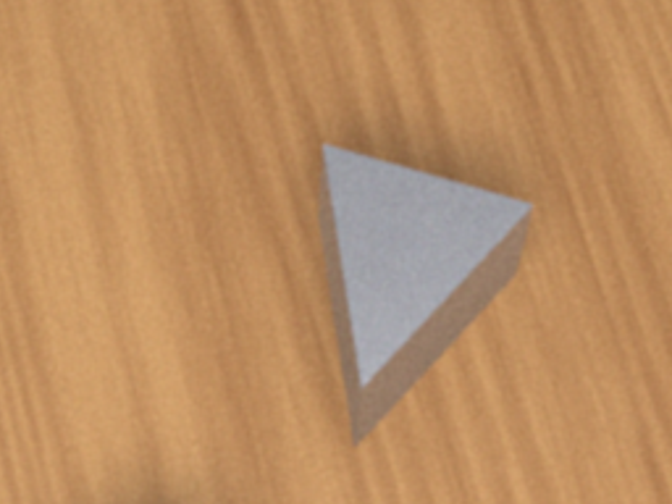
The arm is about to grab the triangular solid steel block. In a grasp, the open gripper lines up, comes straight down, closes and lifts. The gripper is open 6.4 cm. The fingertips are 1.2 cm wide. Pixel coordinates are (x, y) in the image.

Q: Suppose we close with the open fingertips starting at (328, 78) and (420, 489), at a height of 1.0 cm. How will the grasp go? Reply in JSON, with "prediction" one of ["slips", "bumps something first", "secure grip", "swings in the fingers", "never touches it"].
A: {"prediction": "secure grip"}
